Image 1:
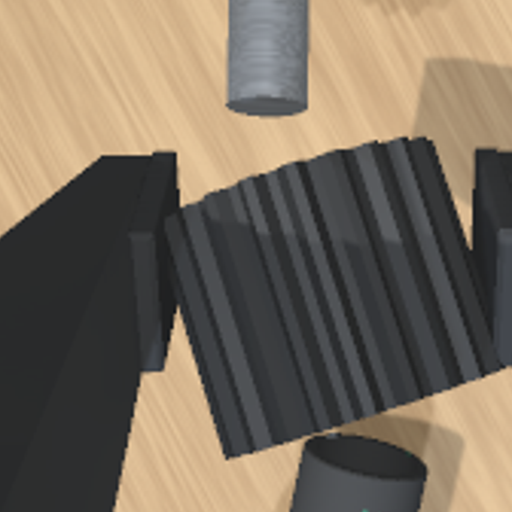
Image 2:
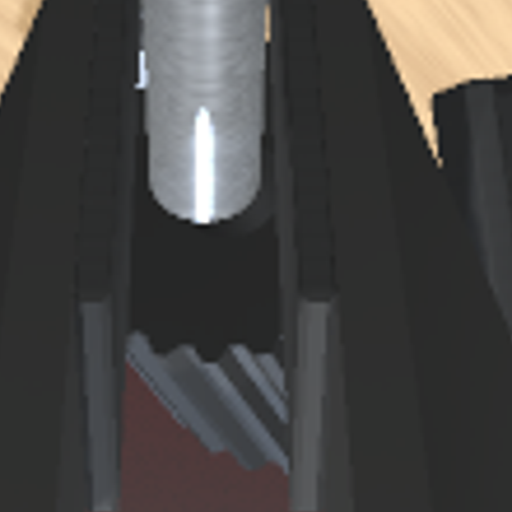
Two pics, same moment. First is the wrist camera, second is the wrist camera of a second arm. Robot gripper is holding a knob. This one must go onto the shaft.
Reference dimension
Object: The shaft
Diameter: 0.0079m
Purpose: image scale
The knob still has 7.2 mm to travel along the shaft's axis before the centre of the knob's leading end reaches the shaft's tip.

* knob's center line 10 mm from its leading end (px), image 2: (270, 250)
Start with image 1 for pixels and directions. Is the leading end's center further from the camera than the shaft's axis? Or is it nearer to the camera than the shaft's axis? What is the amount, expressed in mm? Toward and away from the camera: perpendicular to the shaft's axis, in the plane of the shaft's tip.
further, 3 mm
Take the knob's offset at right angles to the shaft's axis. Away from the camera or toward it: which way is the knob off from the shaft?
away
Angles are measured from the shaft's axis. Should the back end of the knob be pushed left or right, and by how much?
Left, 18°
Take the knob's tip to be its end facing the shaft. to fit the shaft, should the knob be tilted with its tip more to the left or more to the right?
right
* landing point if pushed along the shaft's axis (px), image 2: (234, 132)
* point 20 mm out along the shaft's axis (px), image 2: (204, 322)
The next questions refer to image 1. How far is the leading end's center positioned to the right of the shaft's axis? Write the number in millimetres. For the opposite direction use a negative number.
3
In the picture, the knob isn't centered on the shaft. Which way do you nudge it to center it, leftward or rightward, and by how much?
Leftward, 3 mm
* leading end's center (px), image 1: (295, 187)
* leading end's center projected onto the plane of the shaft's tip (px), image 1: (296, 116)
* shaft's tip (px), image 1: (267, 107)
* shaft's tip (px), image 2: (204, 176)
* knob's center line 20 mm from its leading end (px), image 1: (358, 382)
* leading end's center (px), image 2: (233, 189)
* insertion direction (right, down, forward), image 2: [0.00, -0.69, -0.72]
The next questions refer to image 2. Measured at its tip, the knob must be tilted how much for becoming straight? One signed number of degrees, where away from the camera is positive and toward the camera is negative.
+5°
